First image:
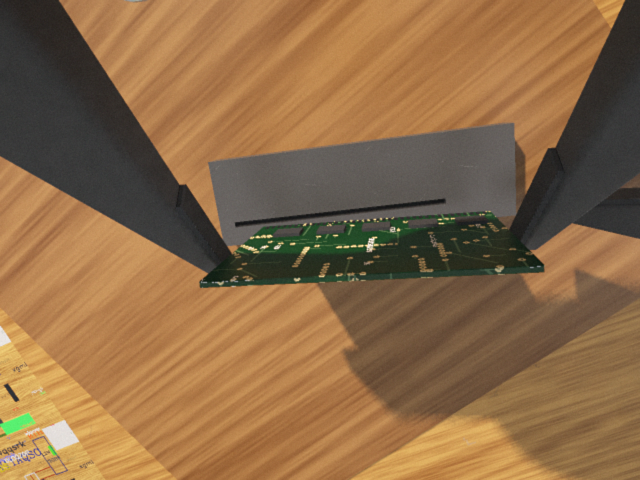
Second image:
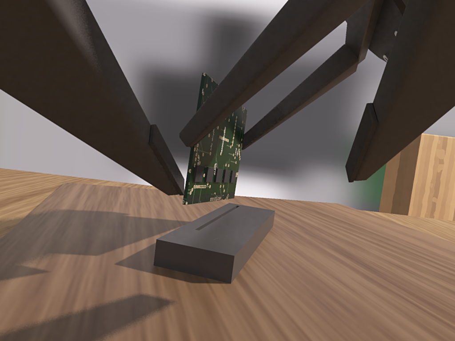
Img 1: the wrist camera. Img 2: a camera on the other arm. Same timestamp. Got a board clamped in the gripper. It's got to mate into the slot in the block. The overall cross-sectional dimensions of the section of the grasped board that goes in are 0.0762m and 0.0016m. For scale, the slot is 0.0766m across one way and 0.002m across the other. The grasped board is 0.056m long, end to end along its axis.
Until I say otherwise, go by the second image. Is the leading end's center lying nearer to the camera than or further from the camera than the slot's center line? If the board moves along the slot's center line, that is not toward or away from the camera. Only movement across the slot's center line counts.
nearer
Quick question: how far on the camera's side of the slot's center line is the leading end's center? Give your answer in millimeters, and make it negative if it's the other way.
+11
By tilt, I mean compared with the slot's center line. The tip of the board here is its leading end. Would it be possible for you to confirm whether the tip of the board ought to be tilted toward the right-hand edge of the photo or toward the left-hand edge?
It ought to be tilted toward the right-hand edge.
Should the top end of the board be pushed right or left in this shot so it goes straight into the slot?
Left.
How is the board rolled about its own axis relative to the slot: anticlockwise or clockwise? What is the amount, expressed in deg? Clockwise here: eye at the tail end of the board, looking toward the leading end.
1 deg clockwise
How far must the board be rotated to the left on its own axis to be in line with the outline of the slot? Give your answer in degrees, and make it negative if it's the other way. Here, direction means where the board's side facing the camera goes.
-1
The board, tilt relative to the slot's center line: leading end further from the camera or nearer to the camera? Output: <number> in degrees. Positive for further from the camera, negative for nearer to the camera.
-4
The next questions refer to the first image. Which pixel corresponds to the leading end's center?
(371, 221)
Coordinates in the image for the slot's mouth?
(337, 213)
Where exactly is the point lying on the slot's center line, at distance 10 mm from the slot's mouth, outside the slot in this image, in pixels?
(336, 219)
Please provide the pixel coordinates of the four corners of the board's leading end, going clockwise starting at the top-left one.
(268, 226), (484, 211), (484, 215), (268, 230)
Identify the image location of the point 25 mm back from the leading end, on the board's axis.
(367, 240)
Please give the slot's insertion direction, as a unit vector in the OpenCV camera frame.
[0.08, -0.26, 0.96]
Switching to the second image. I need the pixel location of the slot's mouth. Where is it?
(221, 215)
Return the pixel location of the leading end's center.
(213, 200)
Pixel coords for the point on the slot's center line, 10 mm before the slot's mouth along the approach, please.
(223, 197)
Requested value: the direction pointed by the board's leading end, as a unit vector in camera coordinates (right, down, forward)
[-0.15, 0.99, 0.00]
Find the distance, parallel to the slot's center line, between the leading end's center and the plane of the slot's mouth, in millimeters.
10 mm
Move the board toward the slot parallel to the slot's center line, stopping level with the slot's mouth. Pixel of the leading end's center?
(211, 218)
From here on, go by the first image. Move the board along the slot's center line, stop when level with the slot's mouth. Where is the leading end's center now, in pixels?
(370, 215)
